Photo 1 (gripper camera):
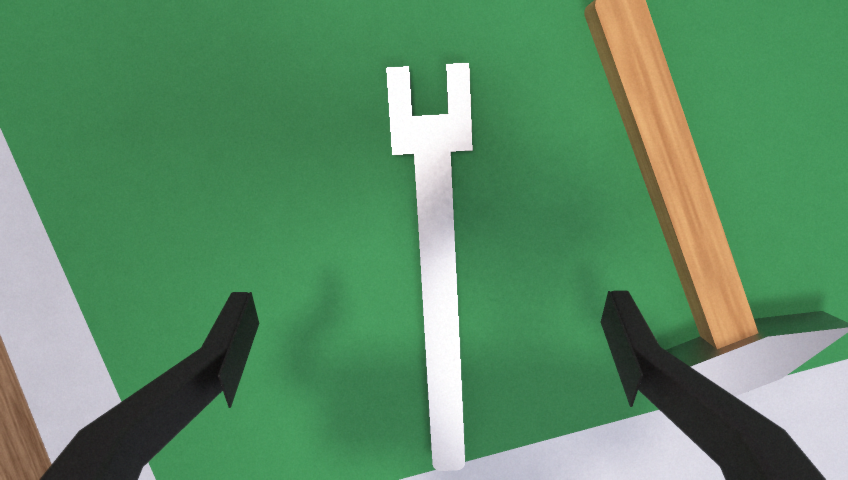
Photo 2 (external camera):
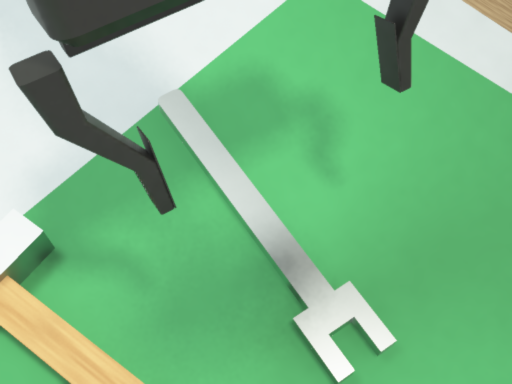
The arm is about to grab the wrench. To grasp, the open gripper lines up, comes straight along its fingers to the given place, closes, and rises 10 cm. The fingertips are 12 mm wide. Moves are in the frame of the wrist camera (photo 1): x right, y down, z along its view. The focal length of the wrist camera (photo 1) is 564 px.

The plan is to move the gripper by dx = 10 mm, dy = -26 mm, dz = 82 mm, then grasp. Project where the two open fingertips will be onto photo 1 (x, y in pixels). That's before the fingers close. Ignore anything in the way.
(336, 224) and (566, 223)

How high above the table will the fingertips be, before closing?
4 mm

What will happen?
It's held firmly, and lifts cleanly.
